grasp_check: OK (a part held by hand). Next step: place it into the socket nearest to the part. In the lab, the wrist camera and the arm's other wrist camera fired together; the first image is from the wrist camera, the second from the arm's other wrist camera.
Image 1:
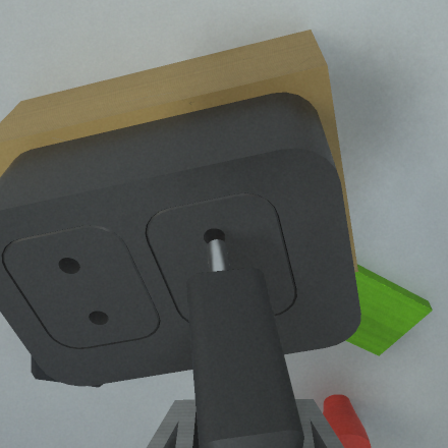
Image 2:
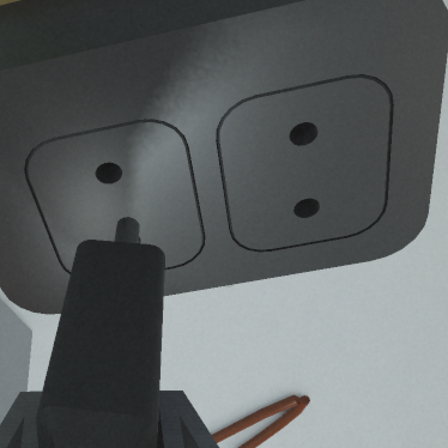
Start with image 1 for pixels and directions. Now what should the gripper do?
Swing the part's rear end 8° to the left and 4° toward the viewer, pivoting on its leading end. Roll it 13° anticlockwise, as seen from its rear end. Shift the part 2 mm to the right and 6 mm away from the viewer. Then push it straight in.
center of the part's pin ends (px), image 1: (217, 276)
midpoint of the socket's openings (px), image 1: (224, 266)
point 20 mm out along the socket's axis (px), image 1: (222, 326)
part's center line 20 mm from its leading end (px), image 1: (228, 349)
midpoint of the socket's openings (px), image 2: (119, 208)
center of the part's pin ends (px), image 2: (127, 262)
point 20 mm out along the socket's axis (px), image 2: (124, 281)
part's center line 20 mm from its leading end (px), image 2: (117, 340)
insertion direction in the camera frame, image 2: [-0.01, -0.59, 0.81]
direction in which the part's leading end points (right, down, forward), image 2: [0.13, -0.52, 0.84]
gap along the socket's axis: 10 mm
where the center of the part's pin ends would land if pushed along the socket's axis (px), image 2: (124, 228)
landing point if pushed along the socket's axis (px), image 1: (218, 249)
